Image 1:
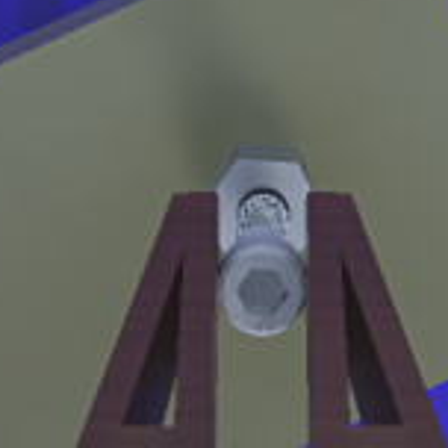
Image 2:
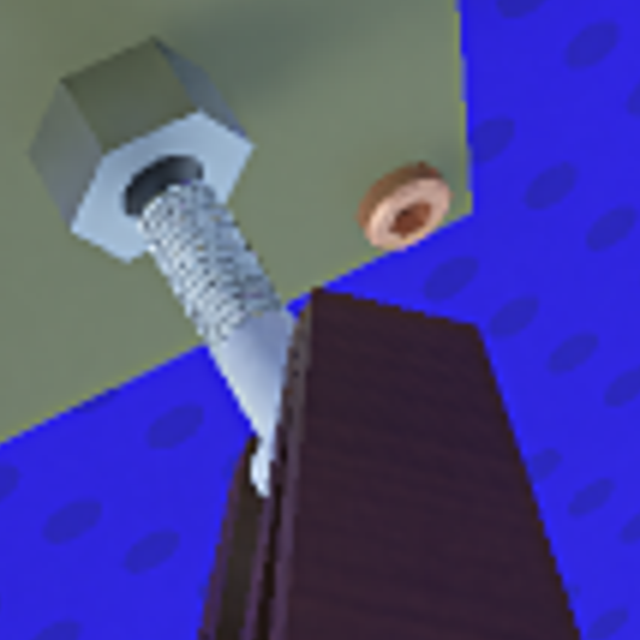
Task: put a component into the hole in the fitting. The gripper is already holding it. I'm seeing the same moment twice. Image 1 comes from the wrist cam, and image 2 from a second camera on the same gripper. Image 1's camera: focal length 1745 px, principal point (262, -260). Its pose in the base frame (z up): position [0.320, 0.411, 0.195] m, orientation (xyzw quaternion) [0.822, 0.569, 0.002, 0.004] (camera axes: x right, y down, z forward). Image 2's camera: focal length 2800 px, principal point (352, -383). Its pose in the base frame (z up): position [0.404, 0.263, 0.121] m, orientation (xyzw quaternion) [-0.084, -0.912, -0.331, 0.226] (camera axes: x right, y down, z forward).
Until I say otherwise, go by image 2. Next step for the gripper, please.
It's lined up and straight, so slide it straight in.
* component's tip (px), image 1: (262, 219)
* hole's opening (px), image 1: (263, 213)
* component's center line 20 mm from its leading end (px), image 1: (262, 285)
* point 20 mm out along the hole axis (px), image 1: (263, 277)
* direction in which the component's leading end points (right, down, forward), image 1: [0.00, -0.01, 1.00]
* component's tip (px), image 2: (177, 210)
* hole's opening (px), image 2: (162, 187)
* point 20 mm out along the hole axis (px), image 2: (318, 448)
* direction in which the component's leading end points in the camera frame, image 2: [-0.47, -0.56, 0.68]
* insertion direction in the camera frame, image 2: [-0.47, -0.57, 0.68]
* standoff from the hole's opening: 2 mm
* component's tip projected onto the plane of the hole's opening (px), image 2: (162, 186)
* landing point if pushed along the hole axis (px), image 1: (262, 213)
